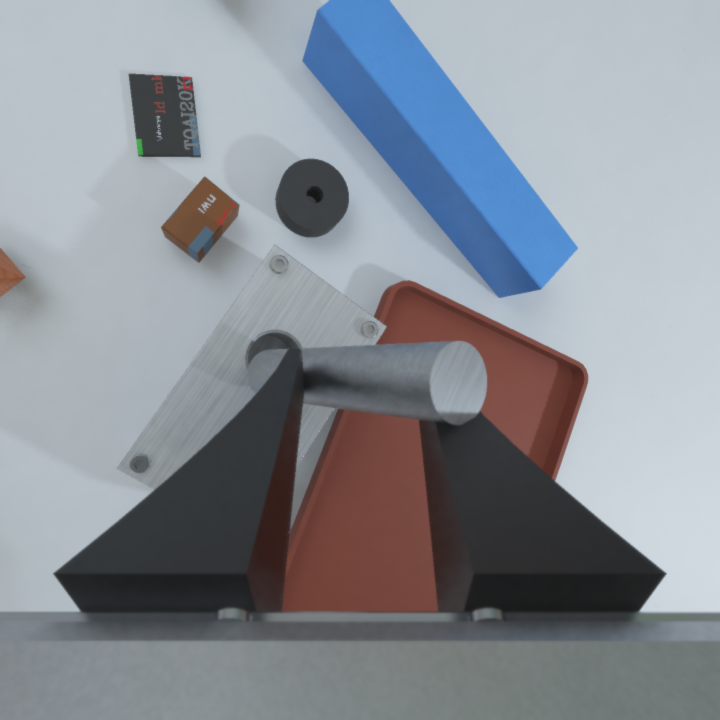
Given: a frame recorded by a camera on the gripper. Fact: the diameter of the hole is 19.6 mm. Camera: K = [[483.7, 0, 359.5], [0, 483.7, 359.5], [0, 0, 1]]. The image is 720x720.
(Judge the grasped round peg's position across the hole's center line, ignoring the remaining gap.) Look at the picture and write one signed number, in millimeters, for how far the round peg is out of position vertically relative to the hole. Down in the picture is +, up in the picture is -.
+5 mm

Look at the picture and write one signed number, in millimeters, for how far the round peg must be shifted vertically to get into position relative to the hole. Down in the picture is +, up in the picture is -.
-5 mm

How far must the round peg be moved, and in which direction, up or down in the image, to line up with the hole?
5 mm up

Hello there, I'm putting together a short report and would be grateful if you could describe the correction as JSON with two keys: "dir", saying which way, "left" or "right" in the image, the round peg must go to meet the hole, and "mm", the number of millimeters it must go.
{"dir": "right", "mm": 2}

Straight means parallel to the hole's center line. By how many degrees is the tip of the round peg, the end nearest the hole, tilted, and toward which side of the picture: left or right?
20.2° to the left

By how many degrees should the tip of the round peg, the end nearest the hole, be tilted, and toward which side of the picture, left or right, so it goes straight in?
20.2° to the right
